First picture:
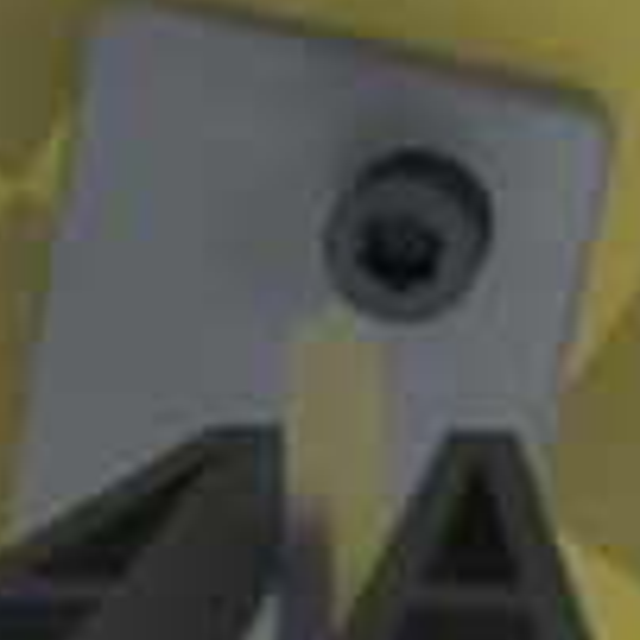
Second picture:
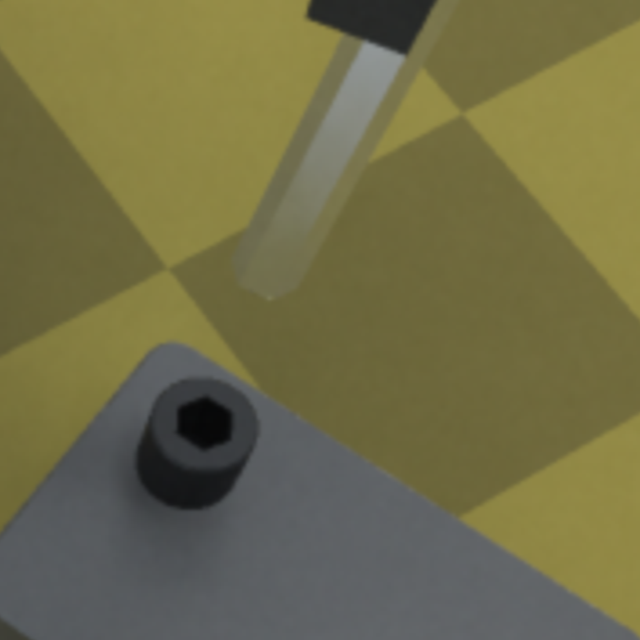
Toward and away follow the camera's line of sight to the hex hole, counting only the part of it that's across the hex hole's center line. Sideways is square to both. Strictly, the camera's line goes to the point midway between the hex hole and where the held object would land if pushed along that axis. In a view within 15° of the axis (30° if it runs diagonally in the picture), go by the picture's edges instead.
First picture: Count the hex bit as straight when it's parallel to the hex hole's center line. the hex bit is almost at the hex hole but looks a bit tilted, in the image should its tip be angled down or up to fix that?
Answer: its tip should be angled down.
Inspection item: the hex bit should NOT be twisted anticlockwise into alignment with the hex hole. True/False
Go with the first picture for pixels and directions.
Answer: True
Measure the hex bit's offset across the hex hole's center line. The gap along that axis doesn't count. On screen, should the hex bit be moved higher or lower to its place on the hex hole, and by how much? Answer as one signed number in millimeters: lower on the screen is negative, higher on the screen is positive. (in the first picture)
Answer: -0.7 mm
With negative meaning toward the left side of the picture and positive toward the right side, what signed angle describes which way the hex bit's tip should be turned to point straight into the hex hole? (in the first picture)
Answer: +11.0°
